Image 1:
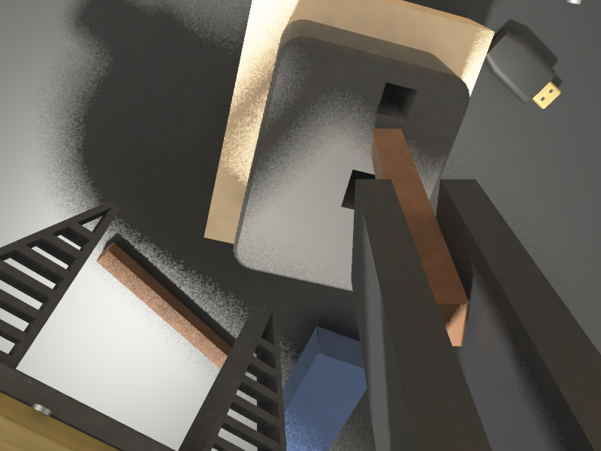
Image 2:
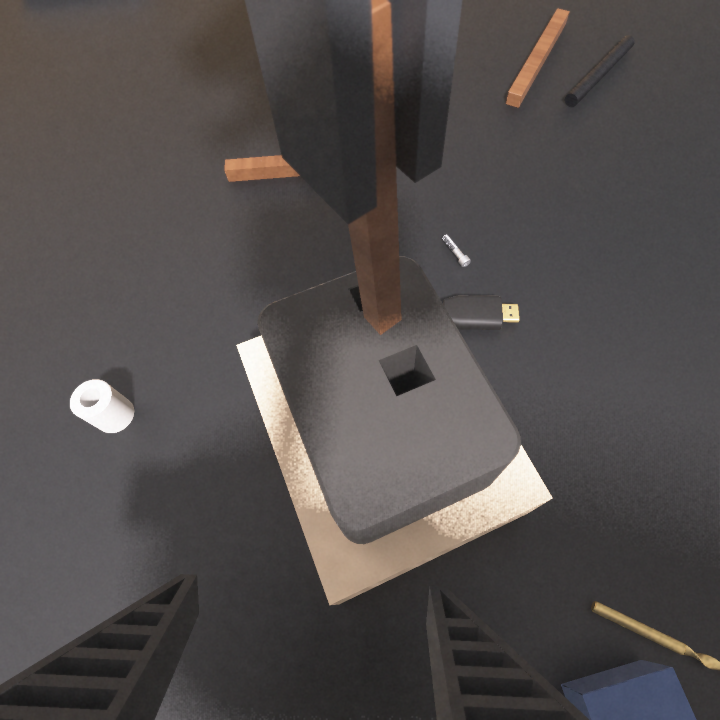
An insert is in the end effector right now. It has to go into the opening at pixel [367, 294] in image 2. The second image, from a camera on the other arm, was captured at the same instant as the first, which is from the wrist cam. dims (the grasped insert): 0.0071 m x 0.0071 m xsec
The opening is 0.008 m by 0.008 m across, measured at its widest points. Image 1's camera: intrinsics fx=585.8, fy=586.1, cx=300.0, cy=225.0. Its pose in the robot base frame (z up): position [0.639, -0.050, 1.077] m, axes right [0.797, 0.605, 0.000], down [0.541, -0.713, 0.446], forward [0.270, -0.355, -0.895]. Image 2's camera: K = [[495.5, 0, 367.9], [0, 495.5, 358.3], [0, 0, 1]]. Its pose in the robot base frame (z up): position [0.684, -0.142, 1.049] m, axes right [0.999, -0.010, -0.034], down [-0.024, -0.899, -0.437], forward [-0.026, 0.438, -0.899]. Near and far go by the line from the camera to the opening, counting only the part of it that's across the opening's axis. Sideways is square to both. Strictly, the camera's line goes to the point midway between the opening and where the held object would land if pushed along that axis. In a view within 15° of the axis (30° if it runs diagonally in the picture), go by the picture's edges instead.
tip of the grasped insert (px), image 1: (385, 142)
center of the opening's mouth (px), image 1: (396, 102)
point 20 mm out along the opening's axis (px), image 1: (410, 125)
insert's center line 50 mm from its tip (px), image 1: (410, 227)
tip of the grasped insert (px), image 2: (382, 319)
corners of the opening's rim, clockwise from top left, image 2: (349, 289), (375, 279), (386, 300), (360, 311)
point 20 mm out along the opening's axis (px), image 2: (364, 249)
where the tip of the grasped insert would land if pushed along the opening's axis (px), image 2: (382, 322)
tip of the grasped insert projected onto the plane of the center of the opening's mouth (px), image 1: (384, 139)
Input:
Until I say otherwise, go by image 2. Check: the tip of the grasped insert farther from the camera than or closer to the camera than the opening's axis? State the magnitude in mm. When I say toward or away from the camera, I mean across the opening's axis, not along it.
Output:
closer, 9 mm
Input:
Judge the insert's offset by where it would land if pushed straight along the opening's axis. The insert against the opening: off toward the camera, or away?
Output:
toward the camera
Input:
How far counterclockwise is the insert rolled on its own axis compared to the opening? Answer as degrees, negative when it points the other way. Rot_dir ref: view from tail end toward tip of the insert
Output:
14
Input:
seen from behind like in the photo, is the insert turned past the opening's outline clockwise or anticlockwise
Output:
anticlockwise
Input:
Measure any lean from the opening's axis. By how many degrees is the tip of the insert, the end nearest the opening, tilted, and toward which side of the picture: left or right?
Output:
2° to the right
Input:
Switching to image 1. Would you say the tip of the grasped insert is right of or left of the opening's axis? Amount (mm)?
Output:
left, 7 mm
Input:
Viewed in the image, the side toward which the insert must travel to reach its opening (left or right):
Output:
Right
